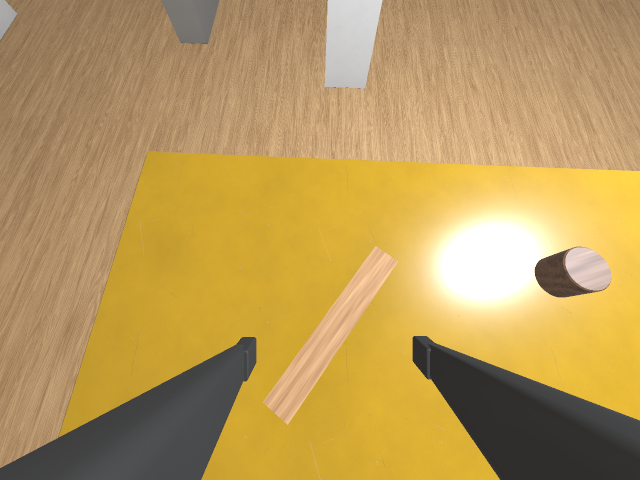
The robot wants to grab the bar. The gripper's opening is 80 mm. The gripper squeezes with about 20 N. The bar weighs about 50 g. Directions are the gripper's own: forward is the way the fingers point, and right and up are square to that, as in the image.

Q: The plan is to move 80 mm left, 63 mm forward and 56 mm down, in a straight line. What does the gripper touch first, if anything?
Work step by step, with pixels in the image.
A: Path of the gripper's tip: (334, 349) to (220, 392)
Height above the table: 97 mm to 18 mm
After 105 mm, a finger hits the bar at (286, 398).
Answer: The bar

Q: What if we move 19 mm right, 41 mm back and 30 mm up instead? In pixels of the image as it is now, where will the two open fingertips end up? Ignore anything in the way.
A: (285, 311) and (504, 310)

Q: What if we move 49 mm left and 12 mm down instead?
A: (159, 374) and (317, 373)

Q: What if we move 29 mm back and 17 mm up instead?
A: (241, 337) and (437, 336)

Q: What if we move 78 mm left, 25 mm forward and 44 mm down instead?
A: (134, 408) and (268, 407)

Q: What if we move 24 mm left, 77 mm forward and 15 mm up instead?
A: (246, 292) and (347, 291)

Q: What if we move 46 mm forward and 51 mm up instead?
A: (271, 247) and (388, 247)

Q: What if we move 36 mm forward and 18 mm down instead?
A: (268, 355) and (392, 353)

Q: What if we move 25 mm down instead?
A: (256, 399) and (412, 397)
